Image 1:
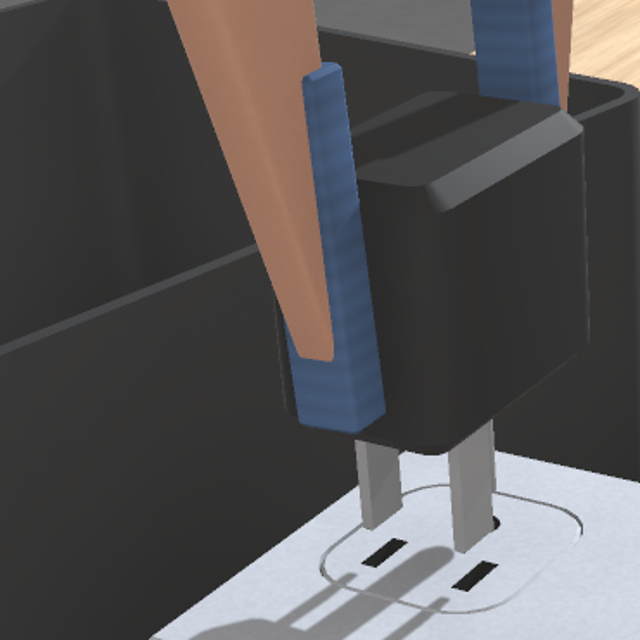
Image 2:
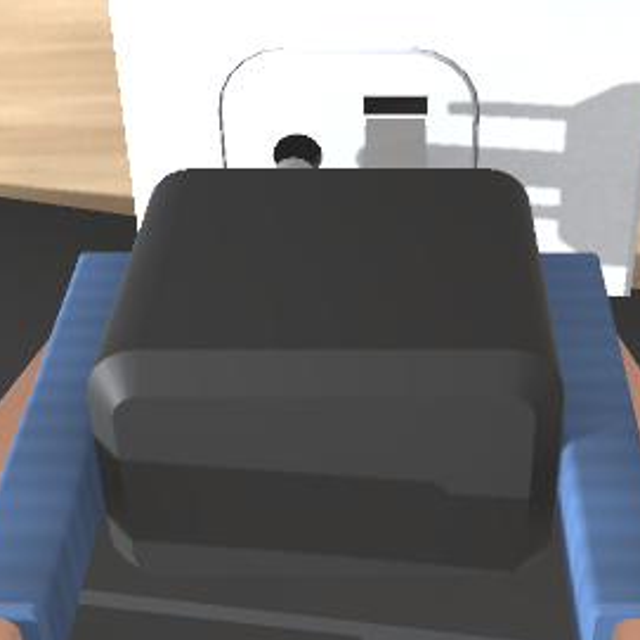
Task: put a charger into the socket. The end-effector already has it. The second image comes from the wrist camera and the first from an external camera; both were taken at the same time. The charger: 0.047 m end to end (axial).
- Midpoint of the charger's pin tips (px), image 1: [451, 512]
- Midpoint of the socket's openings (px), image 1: [452, 545]
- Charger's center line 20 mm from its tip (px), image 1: [441, 359]
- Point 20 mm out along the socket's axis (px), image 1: [442, 394]
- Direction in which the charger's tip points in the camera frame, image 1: [0.04, 0.90, 0.44]
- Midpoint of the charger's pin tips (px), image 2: [348, 174]
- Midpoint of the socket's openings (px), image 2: [350, 155]
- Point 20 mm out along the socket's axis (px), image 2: [343, 256]
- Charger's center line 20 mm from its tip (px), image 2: [341, 282]
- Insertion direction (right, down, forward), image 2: [0.00, -0.50, 0.86]
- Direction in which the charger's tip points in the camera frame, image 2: [0.00, -0.50, 0.86]
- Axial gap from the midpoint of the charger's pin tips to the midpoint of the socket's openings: 4.5 mm
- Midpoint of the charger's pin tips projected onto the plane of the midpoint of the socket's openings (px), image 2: [350, 154]
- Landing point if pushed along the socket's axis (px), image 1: [453, 545]
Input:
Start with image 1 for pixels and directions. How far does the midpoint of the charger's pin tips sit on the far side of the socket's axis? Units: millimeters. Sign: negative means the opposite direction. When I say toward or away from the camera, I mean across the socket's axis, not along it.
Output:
-0.1
